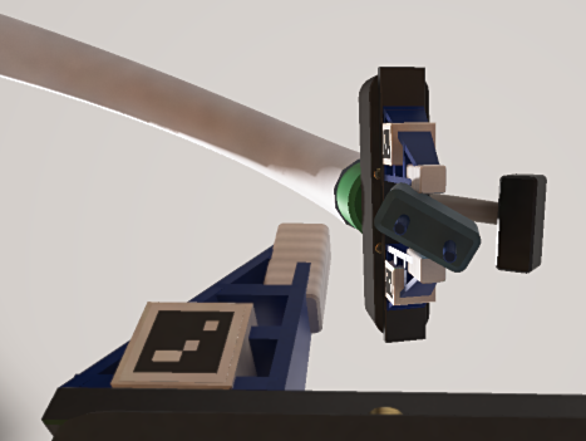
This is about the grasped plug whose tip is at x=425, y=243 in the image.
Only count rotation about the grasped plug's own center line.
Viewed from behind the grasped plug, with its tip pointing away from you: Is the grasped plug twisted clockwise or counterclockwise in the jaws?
Counterclockwise
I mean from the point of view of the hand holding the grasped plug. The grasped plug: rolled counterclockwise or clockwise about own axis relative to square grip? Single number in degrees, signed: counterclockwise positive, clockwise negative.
29.6
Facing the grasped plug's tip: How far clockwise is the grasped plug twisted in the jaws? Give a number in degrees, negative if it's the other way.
29.6
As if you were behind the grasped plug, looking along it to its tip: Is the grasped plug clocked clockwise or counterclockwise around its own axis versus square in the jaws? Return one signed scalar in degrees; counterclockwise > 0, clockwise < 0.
29.6
